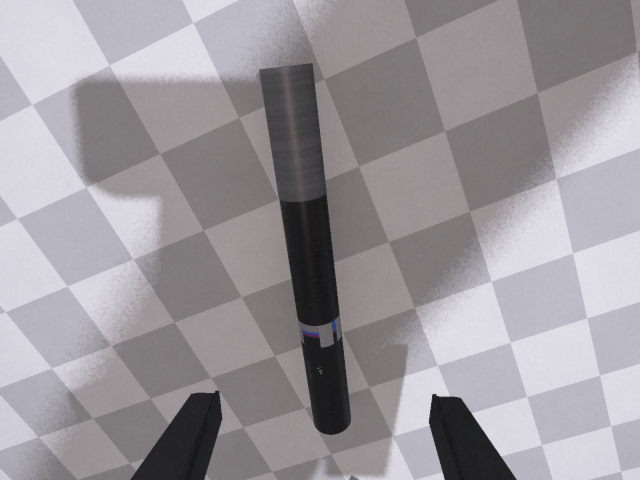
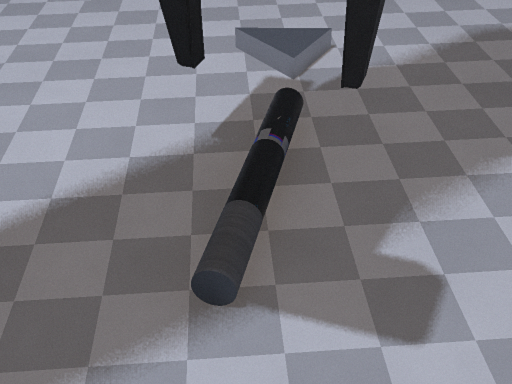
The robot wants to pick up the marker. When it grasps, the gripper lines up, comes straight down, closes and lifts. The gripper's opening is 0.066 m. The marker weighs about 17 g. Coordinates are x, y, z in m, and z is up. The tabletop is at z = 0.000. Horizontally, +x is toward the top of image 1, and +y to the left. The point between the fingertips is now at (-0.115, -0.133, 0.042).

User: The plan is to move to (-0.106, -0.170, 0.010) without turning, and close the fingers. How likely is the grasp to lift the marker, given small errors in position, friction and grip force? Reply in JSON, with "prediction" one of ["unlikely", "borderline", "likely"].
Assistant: {"prediction": "unlikely"}
